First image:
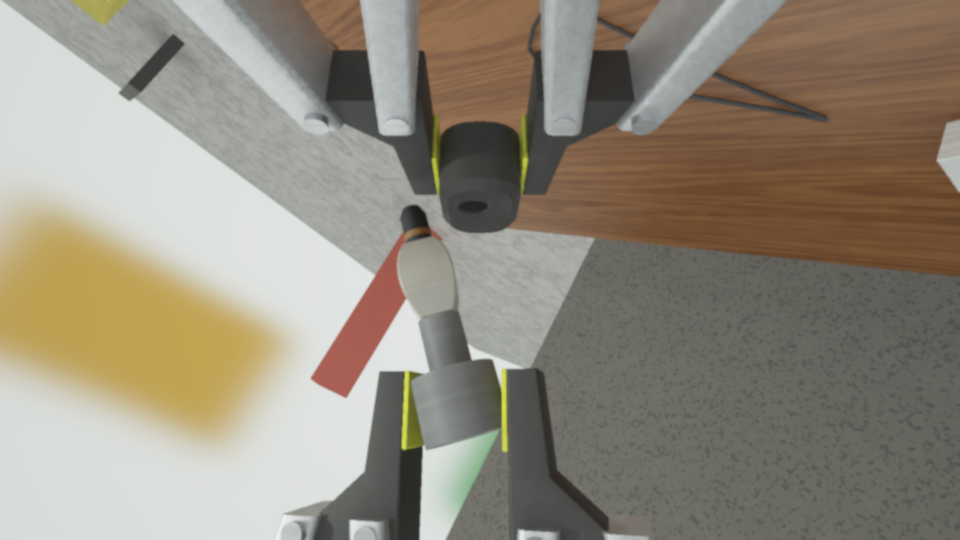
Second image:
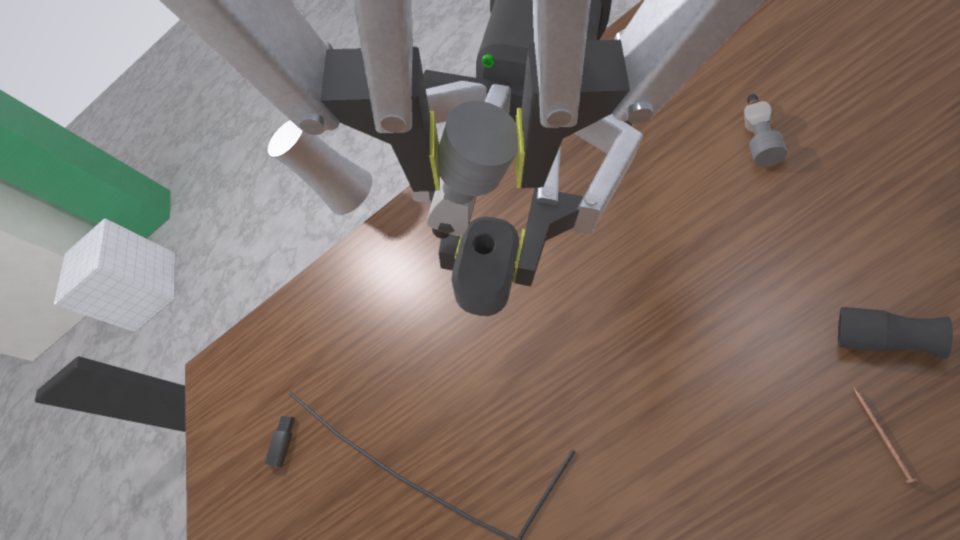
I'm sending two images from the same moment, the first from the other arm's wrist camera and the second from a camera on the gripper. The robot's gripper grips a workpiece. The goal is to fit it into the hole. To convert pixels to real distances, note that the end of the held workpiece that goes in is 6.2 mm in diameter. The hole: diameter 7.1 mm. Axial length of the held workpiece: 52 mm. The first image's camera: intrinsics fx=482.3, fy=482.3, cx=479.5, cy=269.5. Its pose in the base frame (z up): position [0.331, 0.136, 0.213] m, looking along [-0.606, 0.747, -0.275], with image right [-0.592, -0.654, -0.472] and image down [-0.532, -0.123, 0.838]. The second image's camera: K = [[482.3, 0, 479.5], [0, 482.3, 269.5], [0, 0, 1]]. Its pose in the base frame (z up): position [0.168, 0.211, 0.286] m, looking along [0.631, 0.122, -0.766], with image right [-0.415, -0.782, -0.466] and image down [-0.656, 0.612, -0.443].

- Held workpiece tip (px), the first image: (411,209)
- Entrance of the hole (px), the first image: (473,207)
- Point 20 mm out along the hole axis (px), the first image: (473,290)
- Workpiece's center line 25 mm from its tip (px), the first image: (436,308)
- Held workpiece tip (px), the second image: (440,232)
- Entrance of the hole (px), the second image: (483,244)
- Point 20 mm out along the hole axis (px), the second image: (483,214)
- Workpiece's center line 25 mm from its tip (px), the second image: (457,193)
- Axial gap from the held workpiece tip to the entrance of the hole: 0.07 cm
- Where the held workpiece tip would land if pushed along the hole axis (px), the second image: (440,233)
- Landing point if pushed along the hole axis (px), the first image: (411,206)

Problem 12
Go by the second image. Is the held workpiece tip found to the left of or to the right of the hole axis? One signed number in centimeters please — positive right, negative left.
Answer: -1.35

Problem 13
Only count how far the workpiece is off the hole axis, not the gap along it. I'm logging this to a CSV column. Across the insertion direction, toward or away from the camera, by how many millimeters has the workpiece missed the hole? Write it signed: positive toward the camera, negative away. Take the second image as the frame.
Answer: -5.4

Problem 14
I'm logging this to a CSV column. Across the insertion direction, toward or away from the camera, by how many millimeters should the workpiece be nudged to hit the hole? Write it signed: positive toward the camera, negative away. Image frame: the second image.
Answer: 5.4

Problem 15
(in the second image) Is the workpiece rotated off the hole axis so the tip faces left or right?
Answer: Left
